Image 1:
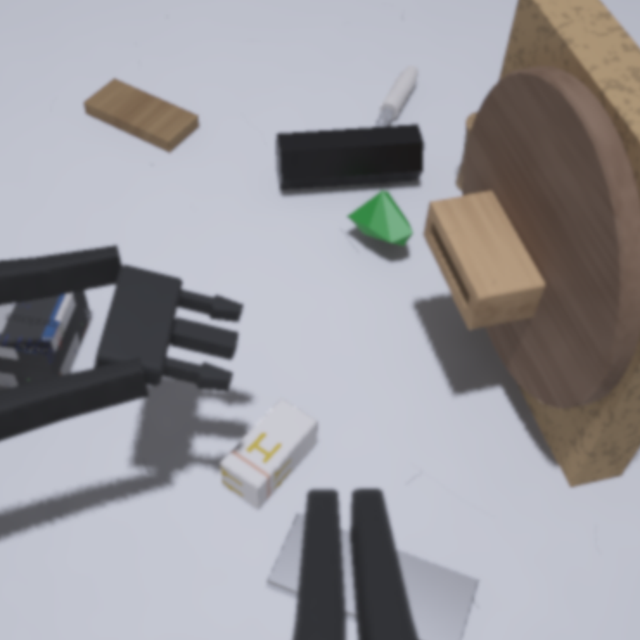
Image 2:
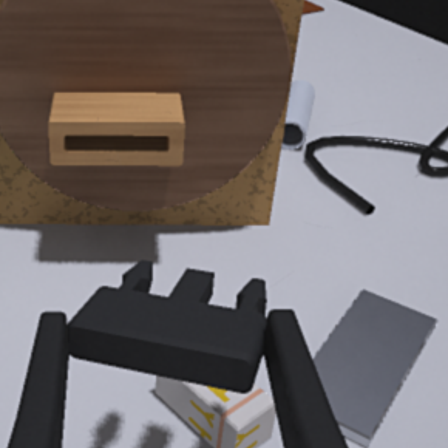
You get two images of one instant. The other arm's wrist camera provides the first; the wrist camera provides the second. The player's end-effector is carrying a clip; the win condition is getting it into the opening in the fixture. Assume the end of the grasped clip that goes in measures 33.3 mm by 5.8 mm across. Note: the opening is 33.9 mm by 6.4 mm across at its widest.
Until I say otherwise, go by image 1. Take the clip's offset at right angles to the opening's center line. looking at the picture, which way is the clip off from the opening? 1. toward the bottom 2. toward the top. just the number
1
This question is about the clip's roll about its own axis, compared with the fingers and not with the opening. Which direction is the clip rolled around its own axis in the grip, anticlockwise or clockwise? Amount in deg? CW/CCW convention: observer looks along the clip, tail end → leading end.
clockwise, 3°
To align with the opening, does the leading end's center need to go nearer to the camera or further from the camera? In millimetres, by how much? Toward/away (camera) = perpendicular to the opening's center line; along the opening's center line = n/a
further, 16.3 mm
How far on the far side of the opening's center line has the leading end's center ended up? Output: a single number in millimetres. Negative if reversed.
-16.3
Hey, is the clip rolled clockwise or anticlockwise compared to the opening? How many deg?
anticlockwise, 1°
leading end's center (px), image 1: (236, 346)
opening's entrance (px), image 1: (448, 264)
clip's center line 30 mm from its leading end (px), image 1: (134, 321)
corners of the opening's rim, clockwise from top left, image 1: (432, 220), (470, 296), (466, 310), (429, 234)
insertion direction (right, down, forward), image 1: [0.97, -0.19, 0.15]
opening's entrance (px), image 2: (116, 144)
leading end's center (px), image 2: (200, 280)
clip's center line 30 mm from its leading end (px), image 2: (165, 339)
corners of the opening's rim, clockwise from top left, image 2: (63, 135), (169, 135), (168, 153), (64, 152)
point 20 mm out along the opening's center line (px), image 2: (116, 176)
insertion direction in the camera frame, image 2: [0.01, -0.58, 0.82]
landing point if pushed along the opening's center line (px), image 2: (179, 131)
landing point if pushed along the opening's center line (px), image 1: (474, 300)
